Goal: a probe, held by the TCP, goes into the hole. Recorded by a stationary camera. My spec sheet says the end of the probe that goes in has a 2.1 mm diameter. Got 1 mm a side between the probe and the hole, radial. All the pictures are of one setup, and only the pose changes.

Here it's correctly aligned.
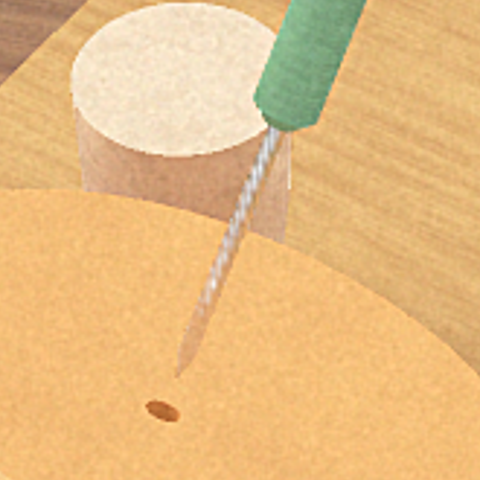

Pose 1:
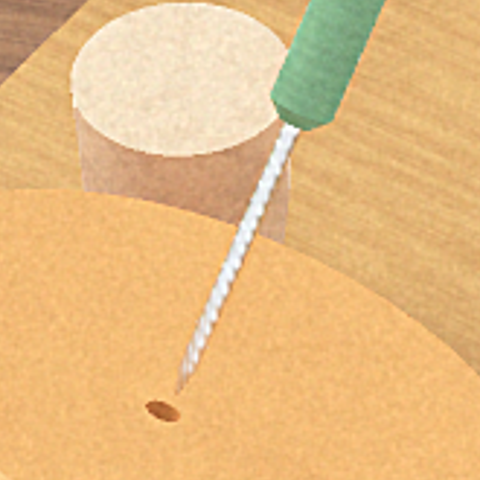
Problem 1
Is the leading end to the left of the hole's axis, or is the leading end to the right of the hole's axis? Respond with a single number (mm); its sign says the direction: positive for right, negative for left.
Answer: 1
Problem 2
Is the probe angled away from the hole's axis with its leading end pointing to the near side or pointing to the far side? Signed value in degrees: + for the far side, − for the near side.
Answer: -12.8
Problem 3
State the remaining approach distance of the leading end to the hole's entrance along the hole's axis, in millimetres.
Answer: 3 mm
